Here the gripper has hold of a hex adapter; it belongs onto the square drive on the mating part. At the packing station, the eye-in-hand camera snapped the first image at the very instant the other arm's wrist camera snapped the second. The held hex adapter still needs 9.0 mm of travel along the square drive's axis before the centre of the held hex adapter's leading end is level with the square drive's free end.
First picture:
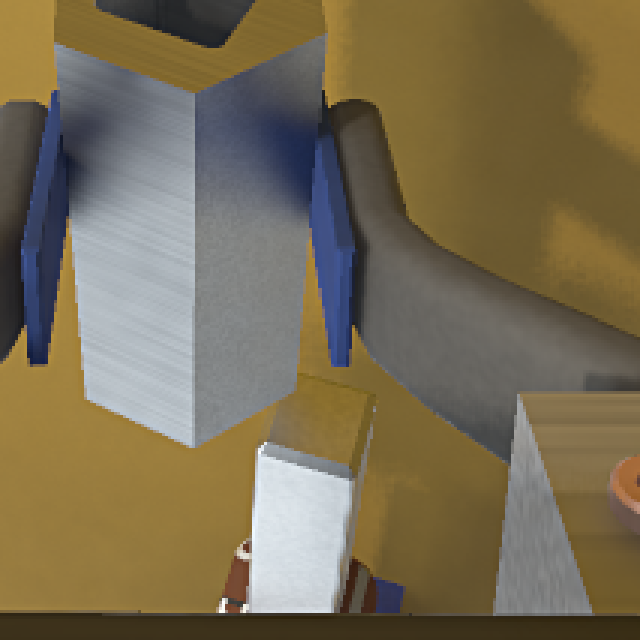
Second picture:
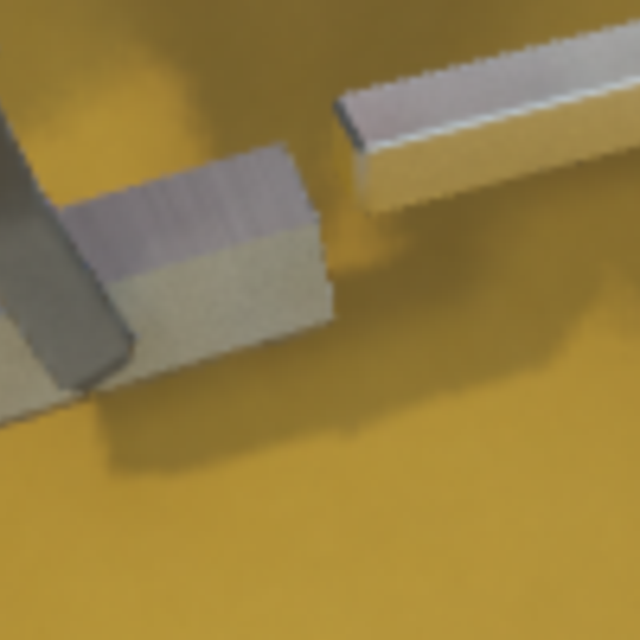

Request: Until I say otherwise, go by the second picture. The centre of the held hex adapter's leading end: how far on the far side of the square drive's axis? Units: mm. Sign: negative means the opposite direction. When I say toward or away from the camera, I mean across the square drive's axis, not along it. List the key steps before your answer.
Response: The second picture: leading end at (301, 239), square drive at (344, 158)
The first picture: leading end at (188, 345), square drive at (318, 417)
Let g be the gap along the axis, d the offset away from the second picture's camera, and s the offset downward in the second picture
s ≈ 6.9 mm
In the second picture it looks 6.1 mm out along the axis: 0.97 g + 0.26 d = 6.1
In the first picture it looks -12.3 mm across the axis (right is positive): 0.82 d - 0.57 s = -12.3
Solving: g = 9.0 mm, d = -10.2 mm
Answer: -10.2
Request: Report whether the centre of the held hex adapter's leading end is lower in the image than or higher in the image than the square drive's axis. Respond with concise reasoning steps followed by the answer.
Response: Leading end at (301, 239), square drive at (344, 158)
Gap along the axis ≈ 9.0 mm
Pushed straight on, it lands at (383, 218)
Its miss has a component of 67.7 px down in the image
Scale that way ≈ 9.74 px/mm
Offset = 67.7 / 9.74 = 7.0 mm
Answer: lower
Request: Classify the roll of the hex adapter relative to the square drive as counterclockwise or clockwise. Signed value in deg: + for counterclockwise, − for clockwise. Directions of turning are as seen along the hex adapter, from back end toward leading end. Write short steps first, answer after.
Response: Across its leading end, its midline runs from (269, 167) to (335, 312)
Matched to the square drive, that would run from (269, 178) to (335, 302)
So it's rolled about 9° clockwise
Answer: -9
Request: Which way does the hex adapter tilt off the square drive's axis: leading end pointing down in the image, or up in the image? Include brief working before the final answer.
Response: Leading end at (301, 239)
30 mm back along its center line: (25, 321)
If it were straight, that would be at (22, 311)
The difference has a component of 11.1 px down in the image
At about 10.08 px/mm, that's 11.1 / 10.08 = 1.1 mm
Its back end leans asin(1.1 / 30) = 2° that way, so its leading end points up in the image
Answer: up
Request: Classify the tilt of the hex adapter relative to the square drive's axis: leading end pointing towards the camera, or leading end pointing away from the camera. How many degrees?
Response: 1° towards
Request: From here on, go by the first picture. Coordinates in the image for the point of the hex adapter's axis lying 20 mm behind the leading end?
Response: (187, 199)
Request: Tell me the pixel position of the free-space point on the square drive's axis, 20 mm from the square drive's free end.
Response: (332, 293)
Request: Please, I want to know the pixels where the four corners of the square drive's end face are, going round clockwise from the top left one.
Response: (287, 370), (369, 393), (349, 467), (265, 442)
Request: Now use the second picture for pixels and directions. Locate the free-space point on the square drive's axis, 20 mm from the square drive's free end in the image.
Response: (166, 203)
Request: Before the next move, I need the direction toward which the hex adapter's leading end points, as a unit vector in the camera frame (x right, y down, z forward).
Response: [0.94, -0.31, 0.13]
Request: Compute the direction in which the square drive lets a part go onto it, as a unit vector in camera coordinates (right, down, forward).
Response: [0.95, -0.28, 0.15]
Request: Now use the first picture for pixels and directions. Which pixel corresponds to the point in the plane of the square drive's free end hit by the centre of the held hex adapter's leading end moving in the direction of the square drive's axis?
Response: (188, 398)
